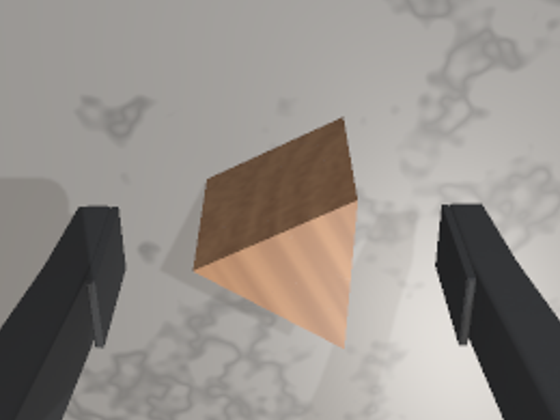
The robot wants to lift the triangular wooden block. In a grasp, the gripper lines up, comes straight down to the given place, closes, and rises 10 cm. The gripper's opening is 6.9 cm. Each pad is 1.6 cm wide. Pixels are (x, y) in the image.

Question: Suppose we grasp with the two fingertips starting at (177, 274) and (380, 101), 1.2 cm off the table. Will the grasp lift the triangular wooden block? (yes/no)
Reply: yes
